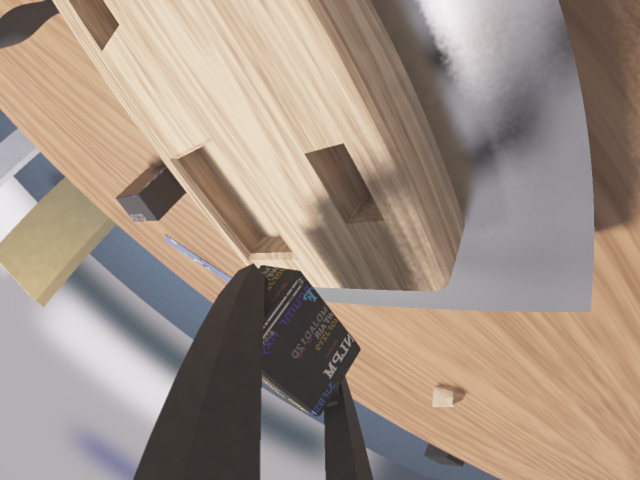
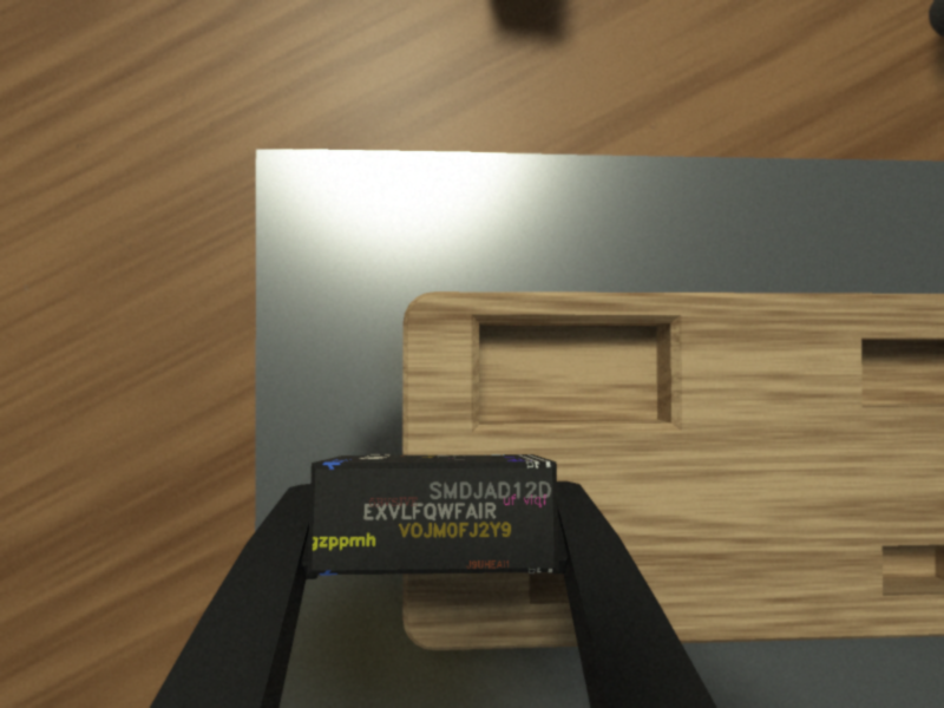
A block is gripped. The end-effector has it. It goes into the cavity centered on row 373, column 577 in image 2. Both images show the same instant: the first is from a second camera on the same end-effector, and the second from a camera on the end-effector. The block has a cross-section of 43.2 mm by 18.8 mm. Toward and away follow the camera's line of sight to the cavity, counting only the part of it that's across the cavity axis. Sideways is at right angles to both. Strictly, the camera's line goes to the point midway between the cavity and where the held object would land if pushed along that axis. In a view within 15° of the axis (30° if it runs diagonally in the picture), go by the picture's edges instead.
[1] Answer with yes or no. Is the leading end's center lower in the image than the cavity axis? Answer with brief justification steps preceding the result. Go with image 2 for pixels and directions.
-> Leading end at (438, 496), cavity at (577, 373)
Gap along the axis ≈ 15.2 mm
Pushed straight in, it lands at (439, 482)
Its miss has a component of 108.0 px down in the image
Scale that way ≈ 3.92 px/mm
Offset = 108.0 / 3.92 = 27.6 mm
=> Yes
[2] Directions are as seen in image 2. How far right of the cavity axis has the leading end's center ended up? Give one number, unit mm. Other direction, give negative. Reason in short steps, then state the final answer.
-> Leading end at (438, 496), cavity at (577, 373)
Gap along the axis ≈ 15.2 mm
Pushed straight in, it lands at (439, 482)
Its miss has a component of 138.5 px left
Scale that way ≈ 3.9 px/mm
Offset = 138.5 / 3.9 = 35.5 mm
=> -35.5
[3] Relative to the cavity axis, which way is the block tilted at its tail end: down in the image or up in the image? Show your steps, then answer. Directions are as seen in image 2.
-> Leading end at (438, 496)
30 mm back along its center line: (434, 517)
If it were straight, that would be at (436, 539)
The difference has a component of 20.8 px up in the image
At about 5.81 px/mm, that's 20.8 / 5.81 = 3.6 mm
Its tail end leans asin(3.6 / 30) = 7° that way, so its leading end points down in the image
=> Up
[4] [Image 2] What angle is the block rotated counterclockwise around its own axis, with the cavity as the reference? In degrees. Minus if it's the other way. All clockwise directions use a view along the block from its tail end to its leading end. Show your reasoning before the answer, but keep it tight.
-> Across its leading end, its midline runs from (346, 497) to (529, 496)
Matched to the cavity, that would run from (346, 498) to (529, 495)
So it's rolled about 0°
=> 0
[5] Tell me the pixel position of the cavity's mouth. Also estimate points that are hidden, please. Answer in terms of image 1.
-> (231, 208)
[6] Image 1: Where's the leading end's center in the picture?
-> (315, 307)
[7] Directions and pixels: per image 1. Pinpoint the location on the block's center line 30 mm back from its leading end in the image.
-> (264, 380)
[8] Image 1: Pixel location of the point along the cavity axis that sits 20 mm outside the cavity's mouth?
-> (198, 246)
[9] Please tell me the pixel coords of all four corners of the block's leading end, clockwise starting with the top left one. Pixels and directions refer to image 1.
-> (266, 265), (300, 270), (359, 345), (325, 335)
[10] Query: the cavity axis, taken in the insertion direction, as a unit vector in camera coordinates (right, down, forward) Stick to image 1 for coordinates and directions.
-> [0.44, -0.69, 0.57]
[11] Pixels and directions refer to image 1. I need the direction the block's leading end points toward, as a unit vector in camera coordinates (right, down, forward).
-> [0.52, -0.71, 0.48]
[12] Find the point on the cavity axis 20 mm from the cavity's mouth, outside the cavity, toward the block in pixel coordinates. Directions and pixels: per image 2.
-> (599, 375)
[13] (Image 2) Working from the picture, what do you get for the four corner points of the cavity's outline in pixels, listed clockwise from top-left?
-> (479, 322), (673, 322), (674, 424), (479, 425)
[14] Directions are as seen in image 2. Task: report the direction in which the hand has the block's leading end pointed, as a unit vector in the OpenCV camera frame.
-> [-0.03, 0.13, 0.99]
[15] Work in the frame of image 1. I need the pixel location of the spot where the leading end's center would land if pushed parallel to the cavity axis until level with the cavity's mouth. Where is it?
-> (333, 274)
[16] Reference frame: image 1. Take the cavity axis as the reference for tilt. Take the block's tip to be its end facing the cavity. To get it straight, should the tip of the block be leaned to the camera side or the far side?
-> Lean it 6° to the far side.
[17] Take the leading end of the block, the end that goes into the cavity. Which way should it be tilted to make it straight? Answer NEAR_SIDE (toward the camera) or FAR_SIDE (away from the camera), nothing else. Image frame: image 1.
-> FAR_SIDE
